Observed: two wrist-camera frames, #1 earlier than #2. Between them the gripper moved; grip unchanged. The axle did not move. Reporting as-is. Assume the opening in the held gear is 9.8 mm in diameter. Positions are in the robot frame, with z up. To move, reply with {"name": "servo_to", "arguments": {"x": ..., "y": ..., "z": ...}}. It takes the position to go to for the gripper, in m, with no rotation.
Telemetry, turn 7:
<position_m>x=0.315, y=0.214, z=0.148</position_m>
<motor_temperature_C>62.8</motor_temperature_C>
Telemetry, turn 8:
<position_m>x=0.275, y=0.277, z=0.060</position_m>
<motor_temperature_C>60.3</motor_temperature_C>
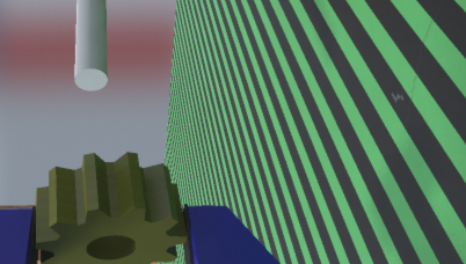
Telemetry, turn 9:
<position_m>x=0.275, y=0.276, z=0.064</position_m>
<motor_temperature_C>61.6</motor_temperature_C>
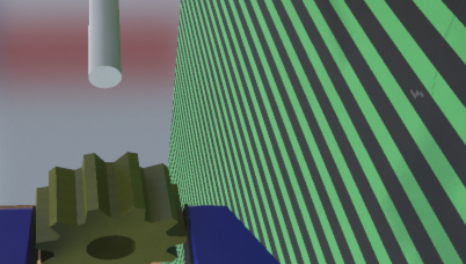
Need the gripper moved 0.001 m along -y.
{"name": "servo_to", "arguments": {"x": 0.275, "y": 0.275, "z": 0.064}}
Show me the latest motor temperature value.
61.6 C
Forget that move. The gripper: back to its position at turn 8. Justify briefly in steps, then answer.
Now at x=0.275, y=0.276, z=0.064
Move by x=0.000, y=0.001, z=-0.004
x: 0.275 + 0.000 = 0.275
y: 0.276 + 0.001 = 0.277
z: 0.064 - 0.004 = 0.060
Answer: {"name": "servo_to", "arguments": {"x": 0.275, "y": 0.277, "z": 0.060}}
